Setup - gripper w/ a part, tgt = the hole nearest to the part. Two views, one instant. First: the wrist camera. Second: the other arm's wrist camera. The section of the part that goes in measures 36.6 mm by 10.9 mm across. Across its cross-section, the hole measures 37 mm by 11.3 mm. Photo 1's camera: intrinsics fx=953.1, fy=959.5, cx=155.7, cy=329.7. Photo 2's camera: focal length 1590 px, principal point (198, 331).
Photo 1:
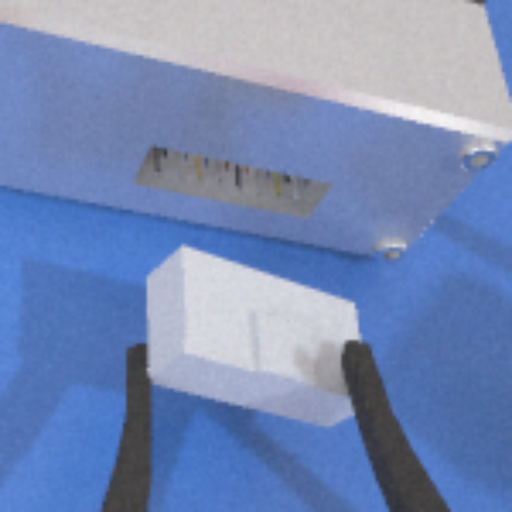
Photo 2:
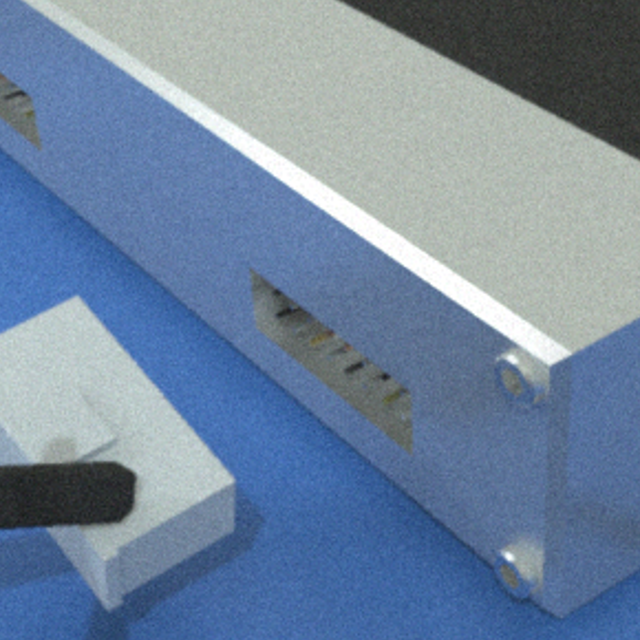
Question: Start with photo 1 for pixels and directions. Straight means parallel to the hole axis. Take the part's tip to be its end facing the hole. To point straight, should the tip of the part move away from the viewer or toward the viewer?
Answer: away
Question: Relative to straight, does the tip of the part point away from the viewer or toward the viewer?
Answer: toward
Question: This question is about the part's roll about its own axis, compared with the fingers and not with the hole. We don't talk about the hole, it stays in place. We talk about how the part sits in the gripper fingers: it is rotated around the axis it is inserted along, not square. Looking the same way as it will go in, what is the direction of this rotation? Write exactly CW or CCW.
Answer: CW
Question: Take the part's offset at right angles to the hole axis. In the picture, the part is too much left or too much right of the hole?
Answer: Too much right
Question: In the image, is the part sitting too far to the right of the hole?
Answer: Yes
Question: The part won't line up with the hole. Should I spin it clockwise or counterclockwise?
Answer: Spin it 13° counterclockwise.
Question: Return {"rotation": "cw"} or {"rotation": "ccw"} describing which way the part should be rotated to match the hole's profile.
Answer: {"rotation": "ccw"}
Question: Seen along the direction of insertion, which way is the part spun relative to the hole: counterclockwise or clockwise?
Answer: It's spun clockwise.
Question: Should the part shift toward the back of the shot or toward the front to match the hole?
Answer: Toward the back
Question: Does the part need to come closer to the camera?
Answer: No.
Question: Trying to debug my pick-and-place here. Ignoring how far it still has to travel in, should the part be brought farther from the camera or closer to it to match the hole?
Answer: Farther
